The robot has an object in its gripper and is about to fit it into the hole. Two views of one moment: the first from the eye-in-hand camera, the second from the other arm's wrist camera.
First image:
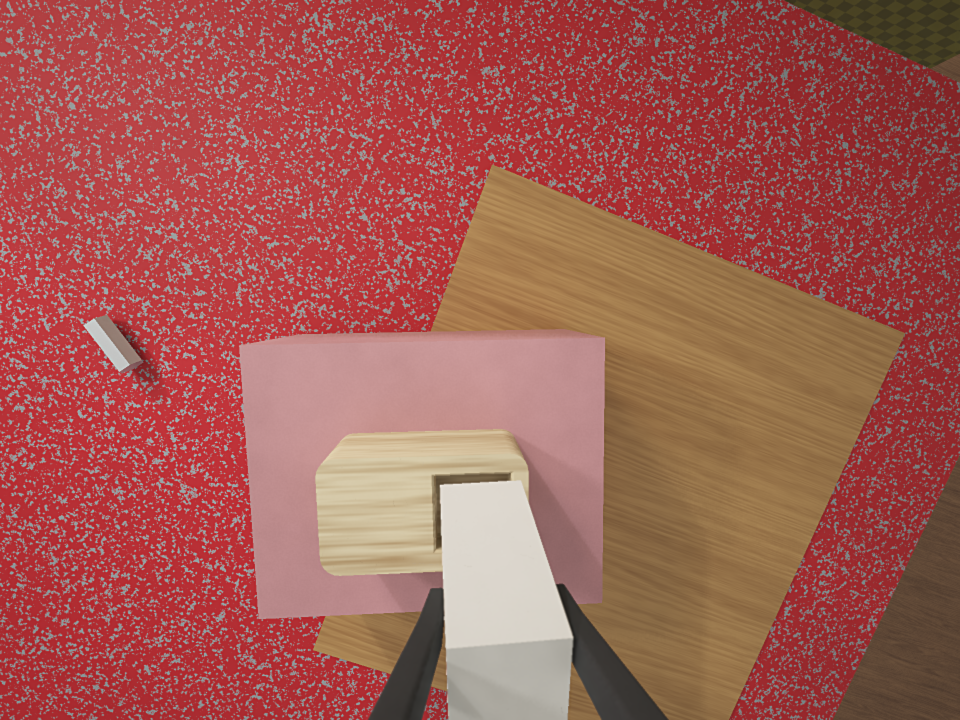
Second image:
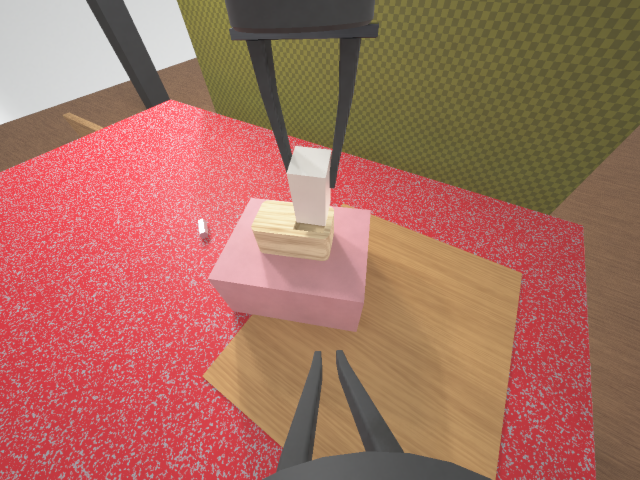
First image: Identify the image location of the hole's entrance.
[473, 512]

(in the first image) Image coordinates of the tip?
[480, 517]

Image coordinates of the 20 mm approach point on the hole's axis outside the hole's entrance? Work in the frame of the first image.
[475, 534]

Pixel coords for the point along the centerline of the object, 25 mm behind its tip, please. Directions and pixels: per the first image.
[487, 560]

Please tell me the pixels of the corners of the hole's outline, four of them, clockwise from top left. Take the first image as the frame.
[433, 476], [511, 473], [512, 547], [435, 550]

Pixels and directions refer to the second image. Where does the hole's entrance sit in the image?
[311, 220]

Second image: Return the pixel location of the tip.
[313, 212]

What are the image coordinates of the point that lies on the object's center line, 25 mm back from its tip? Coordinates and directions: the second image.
[312, 198]

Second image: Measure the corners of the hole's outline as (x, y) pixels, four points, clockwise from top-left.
[300, 208], [327, 211], [323, 232], [294, 228]

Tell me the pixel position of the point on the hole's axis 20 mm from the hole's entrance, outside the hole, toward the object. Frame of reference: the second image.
[310, 207]

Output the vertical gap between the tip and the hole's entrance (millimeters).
10.6 mm

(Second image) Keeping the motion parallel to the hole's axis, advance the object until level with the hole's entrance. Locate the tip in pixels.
[314, 218]

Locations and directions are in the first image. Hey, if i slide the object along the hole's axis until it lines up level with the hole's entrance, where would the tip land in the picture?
[479, 506]

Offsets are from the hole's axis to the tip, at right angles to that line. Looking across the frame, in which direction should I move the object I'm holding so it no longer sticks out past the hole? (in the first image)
To the left.

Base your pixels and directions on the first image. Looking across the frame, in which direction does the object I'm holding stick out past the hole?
To the right.

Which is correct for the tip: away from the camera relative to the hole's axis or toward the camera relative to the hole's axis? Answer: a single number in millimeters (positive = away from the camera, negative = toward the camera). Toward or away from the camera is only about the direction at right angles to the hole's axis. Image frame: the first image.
-2.2

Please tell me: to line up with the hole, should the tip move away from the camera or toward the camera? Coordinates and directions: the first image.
away

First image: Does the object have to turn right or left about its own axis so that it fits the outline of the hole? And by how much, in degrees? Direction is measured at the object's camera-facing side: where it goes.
0 degrees

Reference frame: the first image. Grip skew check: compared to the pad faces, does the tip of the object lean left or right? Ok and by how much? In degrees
left, 4 degrees

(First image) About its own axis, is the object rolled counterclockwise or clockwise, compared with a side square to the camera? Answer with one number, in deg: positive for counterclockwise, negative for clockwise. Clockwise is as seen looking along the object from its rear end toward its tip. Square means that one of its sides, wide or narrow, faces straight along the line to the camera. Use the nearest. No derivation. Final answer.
-8

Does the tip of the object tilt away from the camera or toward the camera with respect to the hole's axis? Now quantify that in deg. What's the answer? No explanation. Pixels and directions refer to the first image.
toward, 11 degrees

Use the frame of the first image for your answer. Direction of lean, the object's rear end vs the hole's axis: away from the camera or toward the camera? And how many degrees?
away, 11 degrees
